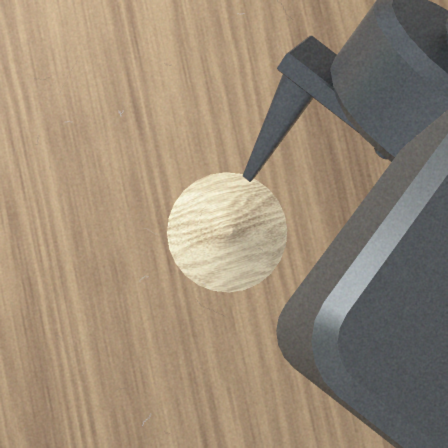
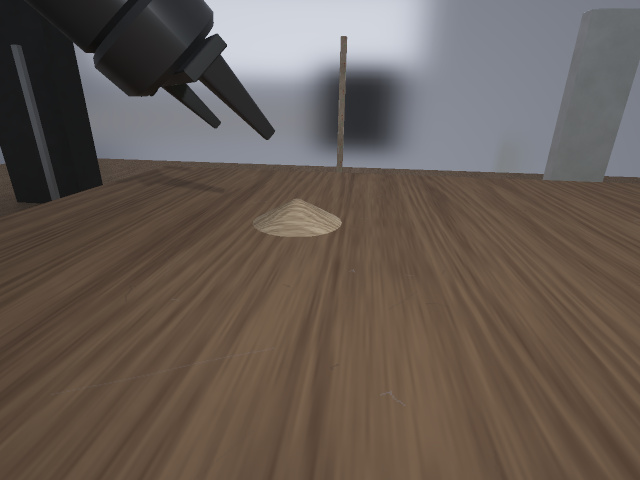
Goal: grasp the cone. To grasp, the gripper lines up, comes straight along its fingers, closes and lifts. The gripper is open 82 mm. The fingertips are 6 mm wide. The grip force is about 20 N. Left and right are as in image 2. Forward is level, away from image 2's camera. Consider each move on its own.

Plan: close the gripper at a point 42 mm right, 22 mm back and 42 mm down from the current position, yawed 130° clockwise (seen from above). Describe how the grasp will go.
It slips out of the fingers as they lift.

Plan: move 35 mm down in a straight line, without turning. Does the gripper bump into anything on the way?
No
